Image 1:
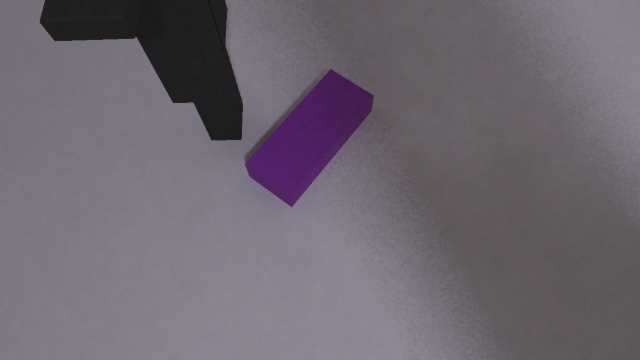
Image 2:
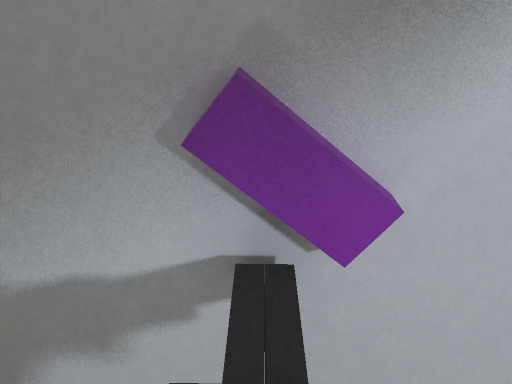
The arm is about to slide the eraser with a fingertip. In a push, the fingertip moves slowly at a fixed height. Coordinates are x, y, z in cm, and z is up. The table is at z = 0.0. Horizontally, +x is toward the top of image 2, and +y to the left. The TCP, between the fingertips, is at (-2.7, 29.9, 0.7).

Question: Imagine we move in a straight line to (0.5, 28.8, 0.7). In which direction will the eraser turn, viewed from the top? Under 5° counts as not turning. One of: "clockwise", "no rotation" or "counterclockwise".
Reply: counterclockwise

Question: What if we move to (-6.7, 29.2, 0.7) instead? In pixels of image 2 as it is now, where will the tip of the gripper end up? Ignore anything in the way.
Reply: (282, 372)

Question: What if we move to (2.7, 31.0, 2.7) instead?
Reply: (220, 135)
